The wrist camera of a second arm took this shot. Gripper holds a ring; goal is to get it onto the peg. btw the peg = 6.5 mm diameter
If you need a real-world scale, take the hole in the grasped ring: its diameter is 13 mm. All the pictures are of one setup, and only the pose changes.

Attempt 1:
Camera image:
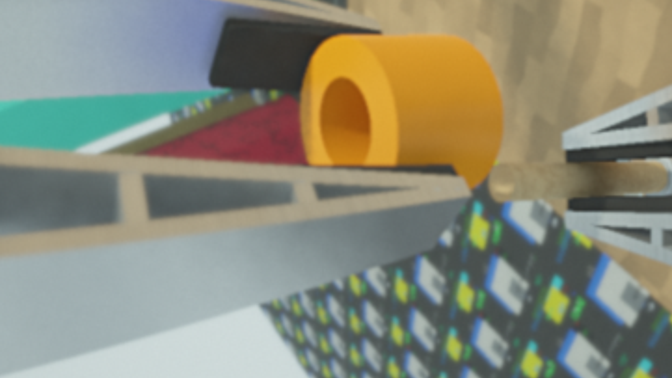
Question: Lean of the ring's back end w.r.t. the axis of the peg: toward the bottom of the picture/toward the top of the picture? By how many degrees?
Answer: Down, 7°
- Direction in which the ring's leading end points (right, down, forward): [0.81, -0.11, 0.57]
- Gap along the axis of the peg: 13 mm

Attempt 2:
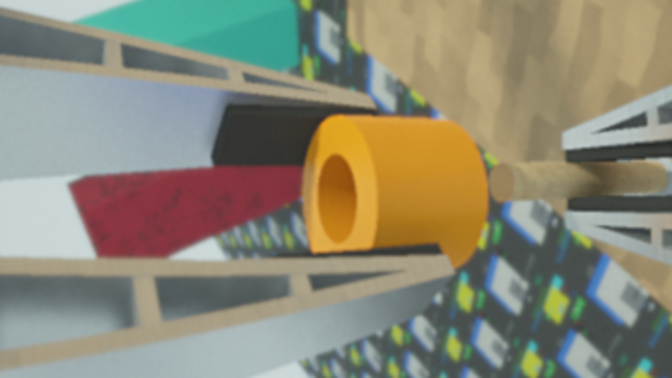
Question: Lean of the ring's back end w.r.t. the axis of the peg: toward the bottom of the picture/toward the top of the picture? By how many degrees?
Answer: 0°
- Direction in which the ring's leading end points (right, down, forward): [0.86, 0.00, 0.50]
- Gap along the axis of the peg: 11 mm

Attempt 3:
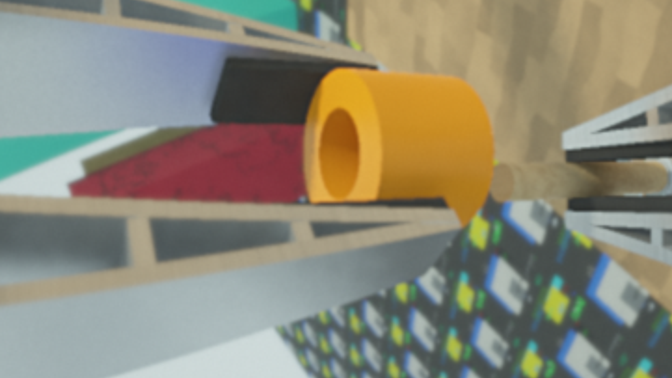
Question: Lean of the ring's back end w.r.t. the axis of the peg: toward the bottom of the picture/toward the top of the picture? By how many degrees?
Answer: 0°
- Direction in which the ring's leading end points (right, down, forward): [0.86, 0.00, 0.50]
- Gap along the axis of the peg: 12 mm

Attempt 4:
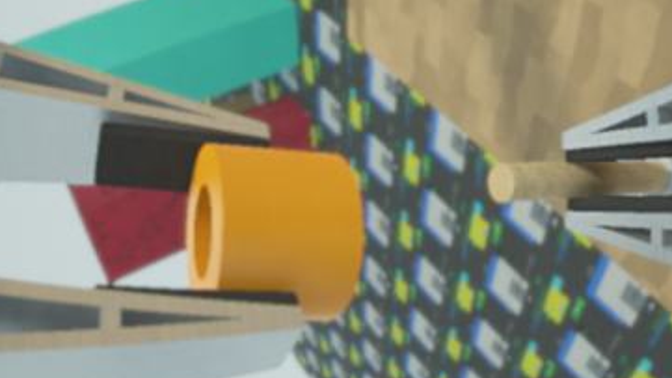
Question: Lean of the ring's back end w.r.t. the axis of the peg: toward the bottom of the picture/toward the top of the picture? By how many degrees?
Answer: Up, 5°
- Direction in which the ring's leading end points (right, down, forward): [0.89, 0.08, 0.44]
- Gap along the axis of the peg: 30 mm
